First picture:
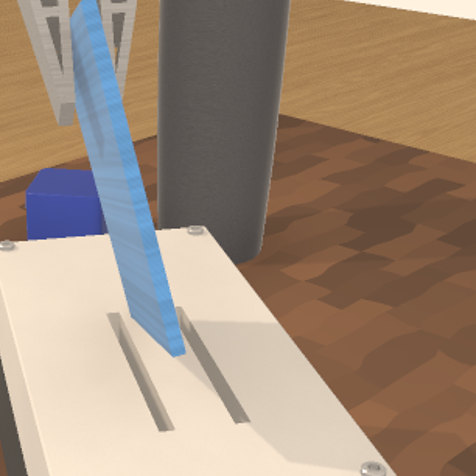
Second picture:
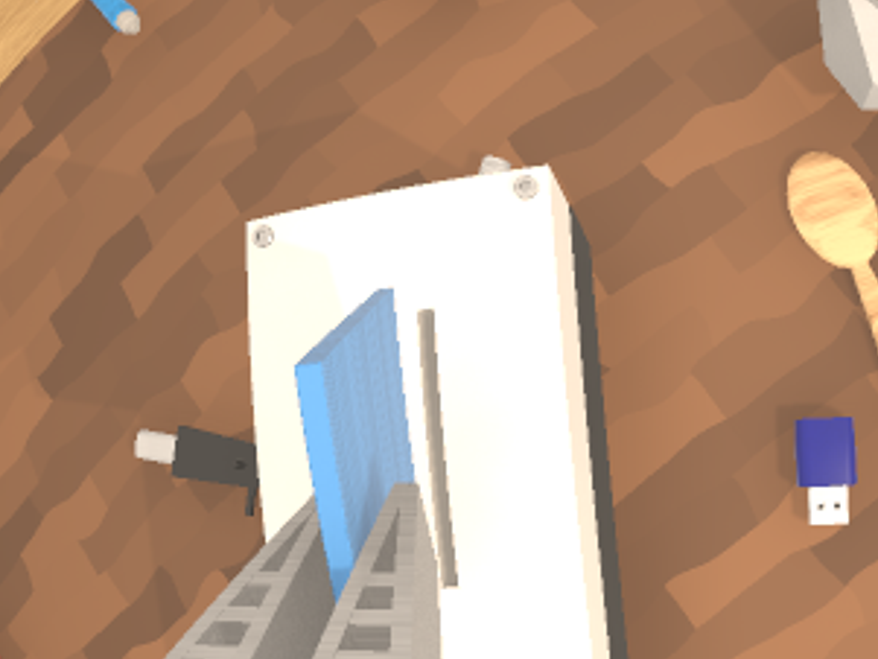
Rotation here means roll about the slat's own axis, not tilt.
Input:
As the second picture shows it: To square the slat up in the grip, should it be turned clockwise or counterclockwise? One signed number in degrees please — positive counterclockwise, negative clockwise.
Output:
-1
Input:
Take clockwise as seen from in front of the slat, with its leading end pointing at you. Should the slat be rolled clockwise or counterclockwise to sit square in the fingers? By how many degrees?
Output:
Counterclockwise, 1 degree
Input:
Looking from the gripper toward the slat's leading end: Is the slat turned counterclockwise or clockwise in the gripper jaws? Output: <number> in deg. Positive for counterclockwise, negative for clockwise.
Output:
1
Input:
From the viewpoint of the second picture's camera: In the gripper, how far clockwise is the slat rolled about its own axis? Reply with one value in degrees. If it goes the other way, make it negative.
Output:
-1
